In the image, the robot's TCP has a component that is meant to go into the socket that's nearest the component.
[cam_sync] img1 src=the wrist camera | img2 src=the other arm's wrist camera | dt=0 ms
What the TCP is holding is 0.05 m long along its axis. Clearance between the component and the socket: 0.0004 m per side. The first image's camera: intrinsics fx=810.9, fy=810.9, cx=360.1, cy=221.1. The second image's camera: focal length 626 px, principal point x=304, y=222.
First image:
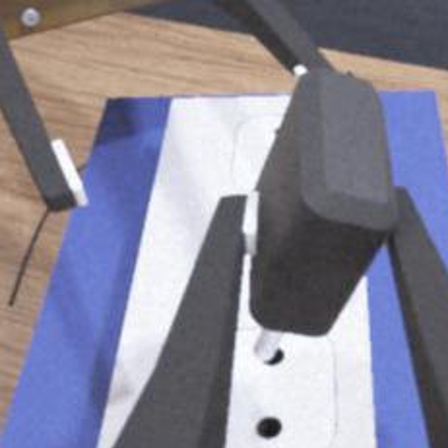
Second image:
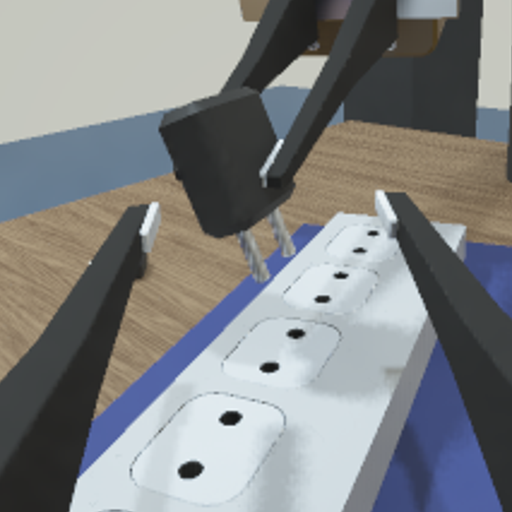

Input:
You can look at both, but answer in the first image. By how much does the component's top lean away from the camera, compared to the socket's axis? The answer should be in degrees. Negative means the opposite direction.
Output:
-5

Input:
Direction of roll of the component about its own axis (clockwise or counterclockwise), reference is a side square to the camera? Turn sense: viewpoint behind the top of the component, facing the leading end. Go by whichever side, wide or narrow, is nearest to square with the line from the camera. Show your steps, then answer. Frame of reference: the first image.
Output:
Across its leading end, its midline runs from x=252, y=311 to x=272, y=314
Square to the camera, that would run from x=253, y=308 to x=271, y=317
So it's rolled about 20° counterclockwise
Answer: Counterclockwise

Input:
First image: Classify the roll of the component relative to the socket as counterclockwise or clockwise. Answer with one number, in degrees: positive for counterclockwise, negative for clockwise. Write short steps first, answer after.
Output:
Across its leading end, its midline runs from x=252, y=311 to x=272, y=314
Matched to the socket, that would run from x=252, y=310 to x=272, y=315
So it's rolled about 2° counterclockwise
Answer: 2

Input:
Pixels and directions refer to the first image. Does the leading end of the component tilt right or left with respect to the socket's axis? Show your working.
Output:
Leading end at x=262, y=312
30 mm back along its center line: x=311, y=213
If it were straight, that would be at x=248, y=203
The difference has a component of 61.3 px right
At about 5.71 px/mm, that's 61.3 / 5.71 = 10.7 mm
Its top leans asin(10.7 / 30) = 21° that way, so its leading end points left
Answer: Left
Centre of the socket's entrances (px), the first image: x=271, y=390
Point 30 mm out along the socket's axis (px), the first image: x=259, y=303
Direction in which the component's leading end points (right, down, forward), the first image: [-0.37, 0.66, 0.66]
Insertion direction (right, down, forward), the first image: [0.00, 0.72, 0.70]
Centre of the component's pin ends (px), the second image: x=277, y=267
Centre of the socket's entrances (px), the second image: x=283, y=349
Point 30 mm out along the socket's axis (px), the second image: x=277, y=257
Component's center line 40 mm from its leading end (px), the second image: x=222, y=134
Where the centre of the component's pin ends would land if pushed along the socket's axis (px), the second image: x=282, y=349
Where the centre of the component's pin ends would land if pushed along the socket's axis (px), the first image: x=272, y=390
